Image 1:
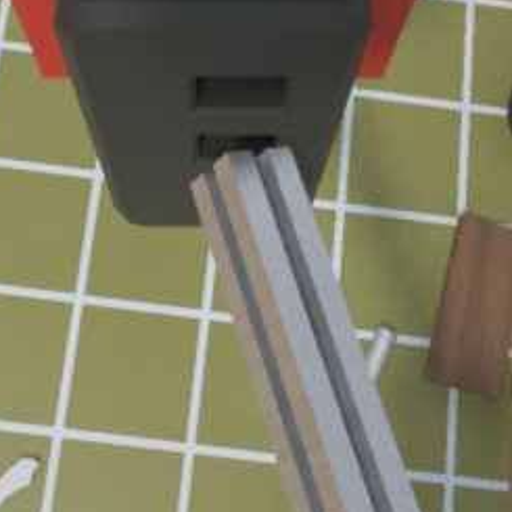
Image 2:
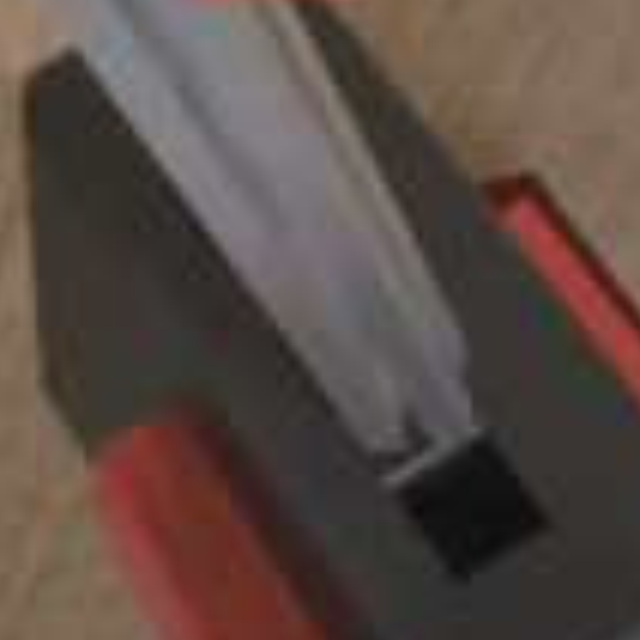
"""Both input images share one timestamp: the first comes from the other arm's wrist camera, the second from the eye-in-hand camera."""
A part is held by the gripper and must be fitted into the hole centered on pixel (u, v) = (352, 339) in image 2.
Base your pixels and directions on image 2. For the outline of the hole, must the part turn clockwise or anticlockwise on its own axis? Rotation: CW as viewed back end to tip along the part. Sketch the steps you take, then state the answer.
Across its tip, its midline runs from (363, 400) to (467, 388)
Matched to the hole, that would run from (373, 425) to (458, 363)
So it's rolled about 30° clockwise
Final answer: anticlockwise
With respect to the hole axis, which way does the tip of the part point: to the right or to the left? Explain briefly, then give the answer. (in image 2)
Tip at (415, 394)
50 mm back along its center line: (315, 230)
If it were straight, that would be at (468, 127)
The difference has a component of 132.9 px to the left
At about 12.68 px/mm, that's 132.9 / 12.68 = 10.5 mm
Its back end leans asin(10.5 / 50) = 12° that way, so its tip points to the right
Final answer: right
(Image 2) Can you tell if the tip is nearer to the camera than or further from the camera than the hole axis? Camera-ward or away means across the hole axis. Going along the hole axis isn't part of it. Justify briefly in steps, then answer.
Image 2: tip at (415, 394), hole at (352, 339)
Image 1: tip at (239, 165), hole at (236, 150)
Let g be the gap along the axis, d the offset away from image 2's camera, and s the offset to the right in image 2
s ≈ 6.9 mm
In image 2 it looks -4.2 mm out along the axis: 0.44 g + 0.9 d - 0.03 s = -4.2
In image 1 it looks 2.1 mm out along the axis: 0.94 g + 0.24 d - 0.24 s = 2.1
Solving: g = 5.9 mm, d = -7.3 mm
Final answer: nearer
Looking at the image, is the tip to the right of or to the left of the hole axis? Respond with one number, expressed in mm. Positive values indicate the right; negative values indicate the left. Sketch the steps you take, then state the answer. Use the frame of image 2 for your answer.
Tip at (415, 394), hole at (352, 339)
Gap along the axis ≈ 5.8 mm
Pushed straight in, it lands at (410, 419)
Its miss has a component of 71.0 px to the right
Scale that way ≈ 10.29 px/mm
Offset = 71.0 / 10.29 = 6.9 mm
Final answer: 6.9
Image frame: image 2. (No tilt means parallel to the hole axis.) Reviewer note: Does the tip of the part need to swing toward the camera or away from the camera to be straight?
The tip needs to swing 12° toward the camera.
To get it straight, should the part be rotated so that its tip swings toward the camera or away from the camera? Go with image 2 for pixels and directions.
Toward the camera
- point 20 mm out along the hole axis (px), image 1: (237, 288)
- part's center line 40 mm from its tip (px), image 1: (342, 475)
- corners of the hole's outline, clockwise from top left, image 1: (197, 136), (277, 136), (272, 162), (198, 162)
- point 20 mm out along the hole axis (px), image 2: (366, 243)
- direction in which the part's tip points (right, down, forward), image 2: [0.25, 0.35, 0.90]
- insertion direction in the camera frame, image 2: [0.00, 0.51, 0.86]
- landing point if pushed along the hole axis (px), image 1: (238, 125)
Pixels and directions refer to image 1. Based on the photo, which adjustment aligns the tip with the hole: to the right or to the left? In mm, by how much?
left, 0.4 mm
